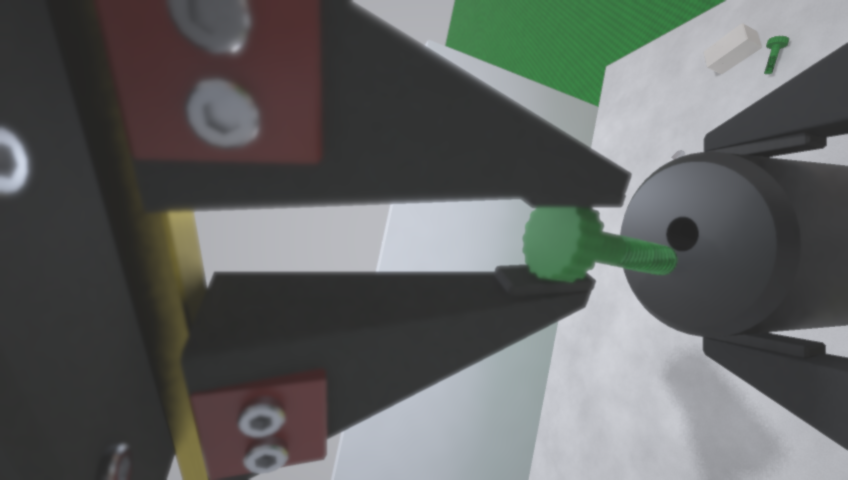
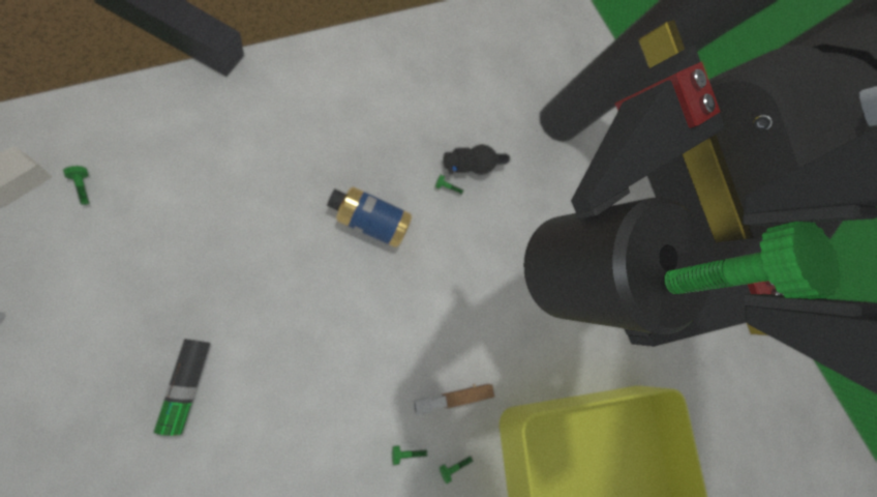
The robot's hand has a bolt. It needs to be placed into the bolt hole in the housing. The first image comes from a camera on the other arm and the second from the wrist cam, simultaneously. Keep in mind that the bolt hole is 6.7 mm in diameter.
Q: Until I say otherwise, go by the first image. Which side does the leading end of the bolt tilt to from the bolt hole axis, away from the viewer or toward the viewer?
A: away
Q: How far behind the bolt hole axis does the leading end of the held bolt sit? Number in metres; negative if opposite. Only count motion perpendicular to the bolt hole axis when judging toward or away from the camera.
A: 0.0030
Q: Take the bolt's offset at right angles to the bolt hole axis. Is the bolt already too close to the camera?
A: No
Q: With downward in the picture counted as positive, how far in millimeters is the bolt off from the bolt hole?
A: +5.2 mm
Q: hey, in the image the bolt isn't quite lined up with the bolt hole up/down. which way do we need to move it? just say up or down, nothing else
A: up
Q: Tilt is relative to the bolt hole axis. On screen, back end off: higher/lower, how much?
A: Higher, 9°
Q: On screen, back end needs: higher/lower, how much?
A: Lower, 9°
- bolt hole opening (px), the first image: [681, 234]
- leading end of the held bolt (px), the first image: [663, 260]
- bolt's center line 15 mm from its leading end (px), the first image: [607, 248]
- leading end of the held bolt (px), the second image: [672, 282]
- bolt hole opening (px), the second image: [668, 258]
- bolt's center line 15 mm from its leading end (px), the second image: [737, 271]
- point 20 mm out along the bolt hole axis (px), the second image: [759, 254]
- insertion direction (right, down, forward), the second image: [-0.39, 0.06, 0.92]
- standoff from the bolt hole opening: 0.0010 m
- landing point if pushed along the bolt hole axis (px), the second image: [668, 282]
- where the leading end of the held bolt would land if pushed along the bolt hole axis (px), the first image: [667, 260]
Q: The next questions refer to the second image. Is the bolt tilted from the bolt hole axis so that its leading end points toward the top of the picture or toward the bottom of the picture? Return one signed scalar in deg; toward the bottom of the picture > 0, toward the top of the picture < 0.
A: 10
